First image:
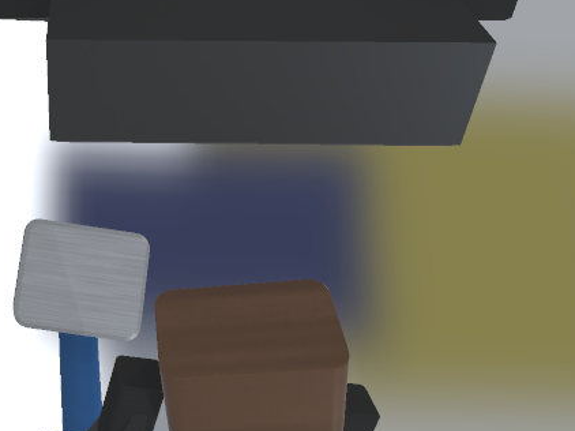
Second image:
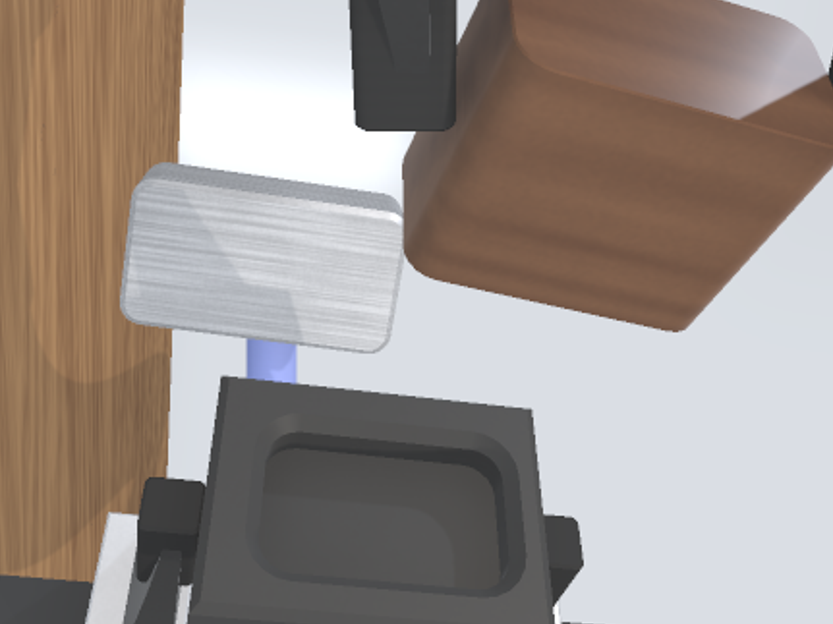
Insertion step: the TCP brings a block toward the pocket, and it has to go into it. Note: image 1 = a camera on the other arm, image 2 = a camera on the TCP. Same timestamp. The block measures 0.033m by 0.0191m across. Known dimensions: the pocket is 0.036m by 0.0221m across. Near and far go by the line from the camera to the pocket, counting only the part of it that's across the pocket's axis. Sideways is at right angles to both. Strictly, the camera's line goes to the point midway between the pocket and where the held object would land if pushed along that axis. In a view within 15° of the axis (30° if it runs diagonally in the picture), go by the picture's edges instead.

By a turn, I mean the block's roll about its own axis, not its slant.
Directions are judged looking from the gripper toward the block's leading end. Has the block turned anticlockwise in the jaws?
Yes
